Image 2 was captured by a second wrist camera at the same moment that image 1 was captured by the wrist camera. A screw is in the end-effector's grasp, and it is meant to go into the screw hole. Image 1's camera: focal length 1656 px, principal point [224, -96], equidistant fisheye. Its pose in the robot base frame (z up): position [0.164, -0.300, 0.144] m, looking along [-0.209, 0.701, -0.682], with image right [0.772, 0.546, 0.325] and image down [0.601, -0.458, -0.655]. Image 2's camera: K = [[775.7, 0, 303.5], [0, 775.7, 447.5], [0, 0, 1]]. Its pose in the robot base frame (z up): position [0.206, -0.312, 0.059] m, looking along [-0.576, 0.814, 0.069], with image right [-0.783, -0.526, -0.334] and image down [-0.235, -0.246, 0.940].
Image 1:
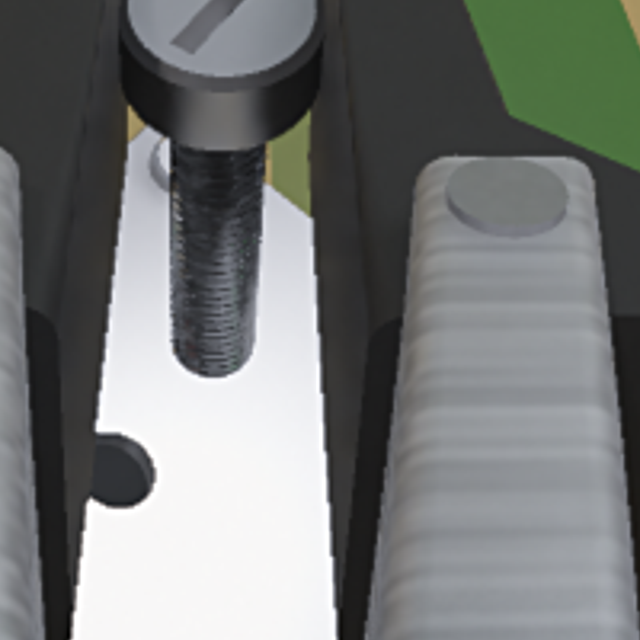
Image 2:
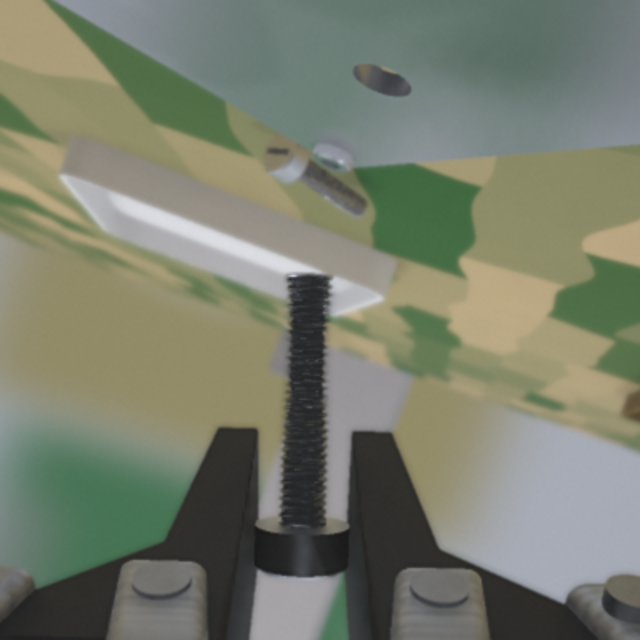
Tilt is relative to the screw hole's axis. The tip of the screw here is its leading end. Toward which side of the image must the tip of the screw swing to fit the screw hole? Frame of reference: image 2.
Right
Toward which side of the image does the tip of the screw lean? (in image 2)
Left
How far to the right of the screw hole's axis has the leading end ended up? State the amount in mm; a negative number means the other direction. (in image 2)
-0.5
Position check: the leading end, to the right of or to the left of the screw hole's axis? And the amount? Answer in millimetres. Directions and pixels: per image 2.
0.5 mm left
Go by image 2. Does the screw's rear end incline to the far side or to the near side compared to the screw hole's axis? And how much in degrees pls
2 deg to the far side
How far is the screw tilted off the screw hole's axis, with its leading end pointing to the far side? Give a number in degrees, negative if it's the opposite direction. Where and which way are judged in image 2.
-2
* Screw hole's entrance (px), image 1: [115, 470]
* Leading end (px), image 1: [212, 345]
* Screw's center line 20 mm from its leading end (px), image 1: [217, 173]
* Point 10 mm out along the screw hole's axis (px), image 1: [150, 420]
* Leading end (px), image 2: [309, 274]
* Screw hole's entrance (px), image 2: [381, 80]
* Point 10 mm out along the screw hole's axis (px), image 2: [352, 165]
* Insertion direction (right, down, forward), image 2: [0.33, -0.94, -0.07]
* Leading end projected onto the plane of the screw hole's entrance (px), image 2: [377, 79]
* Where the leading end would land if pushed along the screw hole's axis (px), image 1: [121, 471]
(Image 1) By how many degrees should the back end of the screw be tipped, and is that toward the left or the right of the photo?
18°, toward the right.
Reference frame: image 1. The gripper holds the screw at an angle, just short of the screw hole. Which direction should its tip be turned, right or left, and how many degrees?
Left, 18 degrees
